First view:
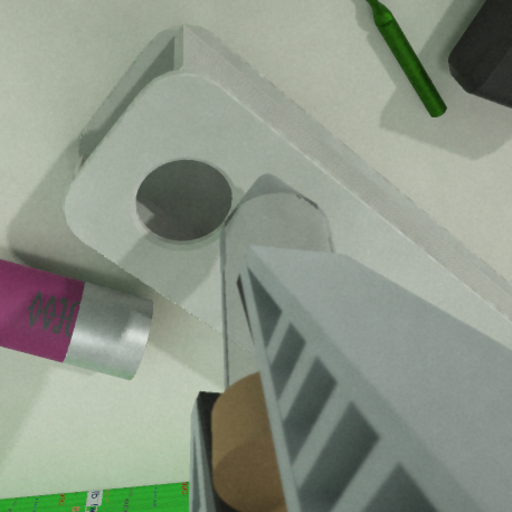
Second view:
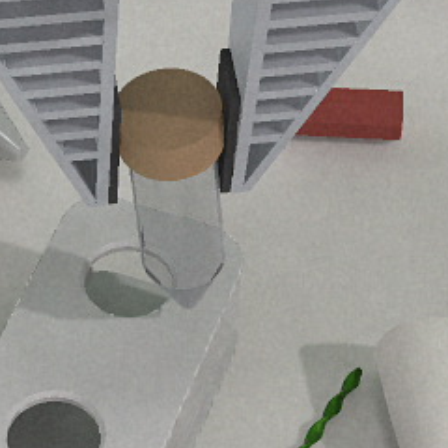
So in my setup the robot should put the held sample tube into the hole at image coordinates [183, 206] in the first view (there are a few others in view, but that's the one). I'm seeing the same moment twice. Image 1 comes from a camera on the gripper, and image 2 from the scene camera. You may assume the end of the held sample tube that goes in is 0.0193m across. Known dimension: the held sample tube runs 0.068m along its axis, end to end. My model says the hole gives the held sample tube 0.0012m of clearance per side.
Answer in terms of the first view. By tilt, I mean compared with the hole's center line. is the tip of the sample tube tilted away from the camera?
no
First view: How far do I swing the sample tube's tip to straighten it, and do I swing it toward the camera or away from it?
5°, away from the camera
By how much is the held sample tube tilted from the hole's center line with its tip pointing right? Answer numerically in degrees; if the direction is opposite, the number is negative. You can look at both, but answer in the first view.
+1
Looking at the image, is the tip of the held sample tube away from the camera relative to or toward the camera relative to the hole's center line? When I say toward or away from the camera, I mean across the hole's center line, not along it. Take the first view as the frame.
toward
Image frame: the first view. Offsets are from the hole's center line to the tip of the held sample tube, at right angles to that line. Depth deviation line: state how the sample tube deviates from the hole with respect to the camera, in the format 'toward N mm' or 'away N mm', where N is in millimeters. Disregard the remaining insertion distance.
toward 6.8 mm
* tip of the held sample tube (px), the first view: x=266, y=184
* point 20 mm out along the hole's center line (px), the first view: x=183, y=256
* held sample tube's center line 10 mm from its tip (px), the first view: x=270, y=213
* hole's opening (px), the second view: x=128, y=278
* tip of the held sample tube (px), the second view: x=188, y=300
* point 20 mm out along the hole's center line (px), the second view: x=129, y=225
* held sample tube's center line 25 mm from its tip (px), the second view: x=181, y=235
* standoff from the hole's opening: 7.6 mm
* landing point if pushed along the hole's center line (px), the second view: x=187, y=320
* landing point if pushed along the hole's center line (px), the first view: x=263, y=166
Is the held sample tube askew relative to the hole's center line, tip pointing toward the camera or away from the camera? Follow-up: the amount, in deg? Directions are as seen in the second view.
1° away
